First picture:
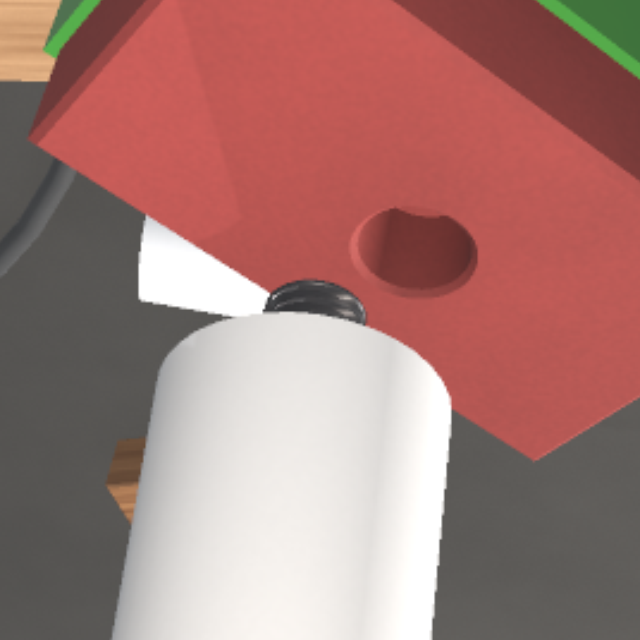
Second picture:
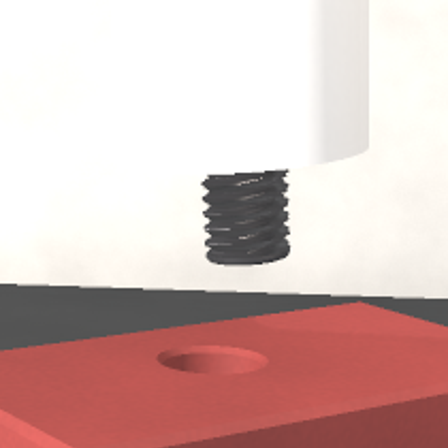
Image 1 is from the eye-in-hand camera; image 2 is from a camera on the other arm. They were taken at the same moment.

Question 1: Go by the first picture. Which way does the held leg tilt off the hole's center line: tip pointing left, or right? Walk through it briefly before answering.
Tip at [315, 310]
30 mm back along its center line: [278, 582]
If it were straight, that would be at [261, 565]
The difference has a component of 20.0 px right
At about 11.61 px/mm, that's 20.0 / 11.61 = 1.7 mm
Its back end leans asin(1.7 / 30) = 3° that way, so its tip points left
So: Left
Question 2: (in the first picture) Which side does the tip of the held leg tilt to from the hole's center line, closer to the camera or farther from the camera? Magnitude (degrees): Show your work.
Tip at [315, 310]
30 mm back along its center line: [278, 582]
If it were straight, that would be at [261, 565]
The difference has a component of 14.4 px farther from the camera
At about 6.51 px/mm, that's 14.4 / 6.51 = 2.2 mm
Its back end leans asin(2.2 / 30) = 4° that way, so its tip points closer to the camera
So: Closer, 4°
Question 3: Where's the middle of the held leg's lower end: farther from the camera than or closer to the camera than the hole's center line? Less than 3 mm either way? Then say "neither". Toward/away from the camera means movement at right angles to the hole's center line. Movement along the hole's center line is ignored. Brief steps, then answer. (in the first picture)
The first picture: tip at [315, 310], hole at [413, 253]
The second picture: tip at [247, 256], hole at [212, 359]
Let g be the gap along the axis, d the offset away from the first picture's camera, and s the offset to the right in the first picture
s ≈ -8.3 mm
In the first picture it looks 6.6 mm out along the axis: 0.71 g + 0.7 d + 0.02 s = 6.6
In the second picture it looks 3.5 mm across the axis (right is positive): -0.92 d - 0.38 s = 3.5
Solving: g = 9.9 mm, d = -0.4 mm
So: neither
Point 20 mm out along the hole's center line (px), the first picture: [386, 408]
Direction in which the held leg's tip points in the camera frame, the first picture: [0.14, -0.85, 0.51]
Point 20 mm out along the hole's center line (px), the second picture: [220, 172]
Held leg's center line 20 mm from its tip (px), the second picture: [240, 66]
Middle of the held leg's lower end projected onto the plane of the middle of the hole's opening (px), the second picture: [243, 344]
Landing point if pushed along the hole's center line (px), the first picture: [331, 235]
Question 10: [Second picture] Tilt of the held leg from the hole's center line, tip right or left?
Right
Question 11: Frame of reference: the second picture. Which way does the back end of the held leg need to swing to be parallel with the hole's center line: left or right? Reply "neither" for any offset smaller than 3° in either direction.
Right
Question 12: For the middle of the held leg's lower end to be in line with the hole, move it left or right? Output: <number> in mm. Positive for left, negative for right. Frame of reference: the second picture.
3.4
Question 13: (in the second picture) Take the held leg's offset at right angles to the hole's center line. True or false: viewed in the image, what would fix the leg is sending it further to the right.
False
